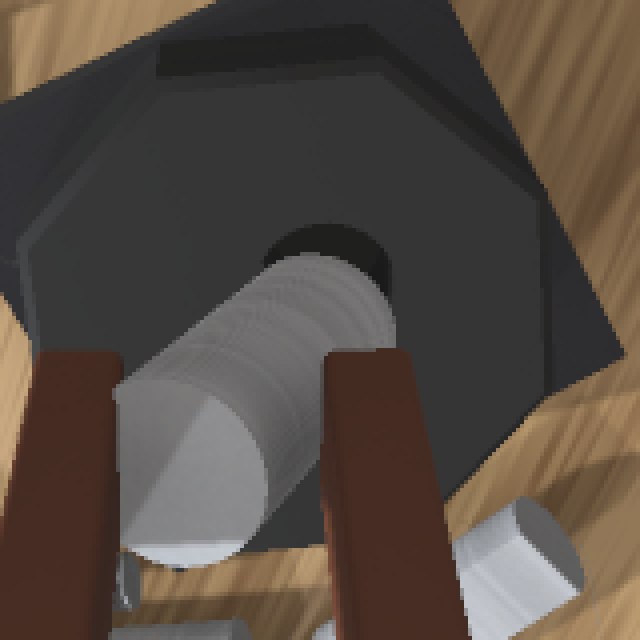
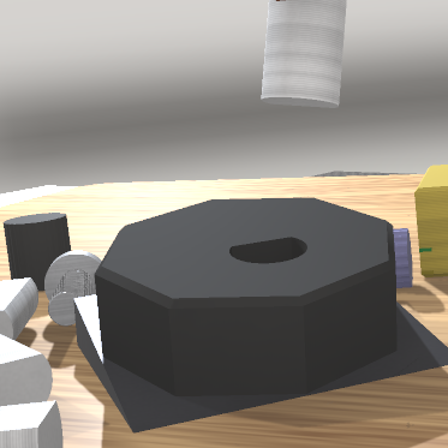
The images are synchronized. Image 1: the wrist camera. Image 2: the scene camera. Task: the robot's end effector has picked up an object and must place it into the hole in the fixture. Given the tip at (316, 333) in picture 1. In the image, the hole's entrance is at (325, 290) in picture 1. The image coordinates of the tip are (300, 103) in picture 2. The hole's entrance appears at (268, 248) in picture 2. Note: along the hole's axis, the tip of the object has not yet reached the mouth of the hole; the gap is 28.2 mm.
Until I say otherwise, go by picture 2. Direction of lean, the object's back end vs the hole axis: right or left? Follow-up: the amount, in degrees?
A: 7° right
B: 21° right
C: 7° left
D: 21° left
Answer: A
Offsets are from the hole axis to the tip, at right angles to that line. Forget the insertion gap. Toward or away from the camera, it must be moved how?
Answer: Toward the camera
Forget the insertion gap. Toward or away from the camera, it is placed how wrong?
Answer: Too far away from the camera
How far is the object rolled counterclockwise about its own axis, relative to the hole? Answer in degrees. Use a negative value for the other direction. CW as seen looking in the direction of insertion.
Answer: -28
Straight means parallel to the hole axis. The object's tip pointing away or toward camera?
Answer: toward
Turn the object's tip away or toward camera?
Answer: away
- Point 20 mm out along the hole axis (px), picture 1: (339, 365)
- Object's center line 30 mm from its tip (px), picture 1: (184, 460)
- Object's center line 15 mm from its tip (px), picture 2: (306, 23)
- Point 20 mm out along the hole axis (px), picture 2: (263, 149)
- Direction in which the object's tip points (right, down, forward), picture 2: [-0.07, 1.00, -0.05]
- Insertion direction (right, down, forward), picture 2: [0.01, 0.95, 0.32]
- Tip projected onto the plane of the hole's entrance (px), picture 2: (305, 244)
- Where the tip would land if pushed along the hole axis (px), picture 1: (299, 229)
